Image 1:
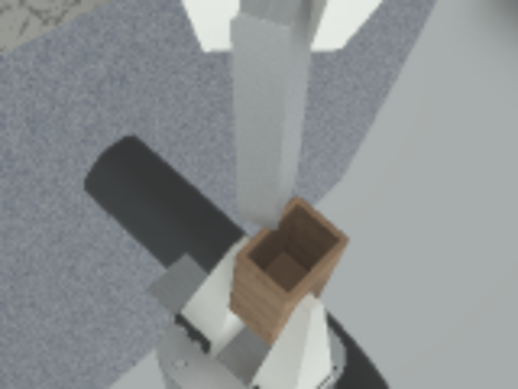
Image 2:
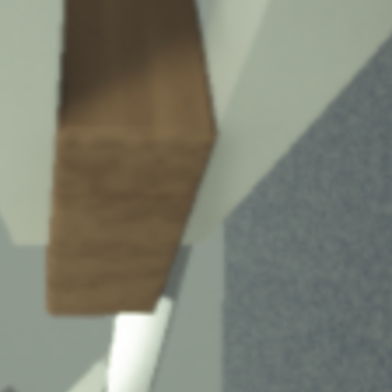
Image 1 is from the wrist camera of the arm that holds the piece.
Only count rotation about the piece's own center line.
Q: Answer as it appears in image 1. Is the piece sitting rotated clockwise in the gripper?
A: yes
